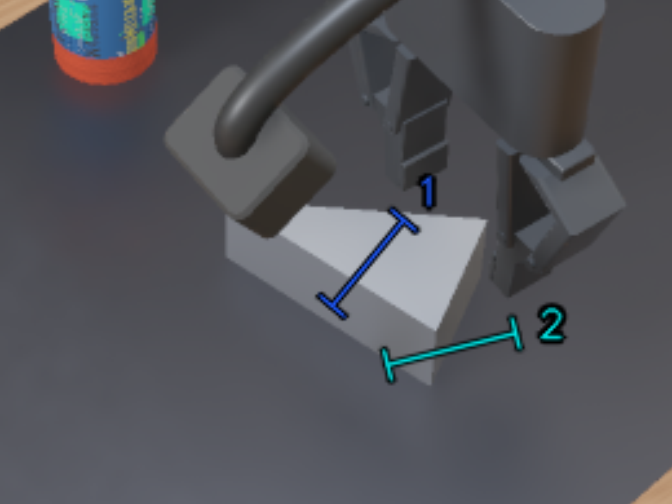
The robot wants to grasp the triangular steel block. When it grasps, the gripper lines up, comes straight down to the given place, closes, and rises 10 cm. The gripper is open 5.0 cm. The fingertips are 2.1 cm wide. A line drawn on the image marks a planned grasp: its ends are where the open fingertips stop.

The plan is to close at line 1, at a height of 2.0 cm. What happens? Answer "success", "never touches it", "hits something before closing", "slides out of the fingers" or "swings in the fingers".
success
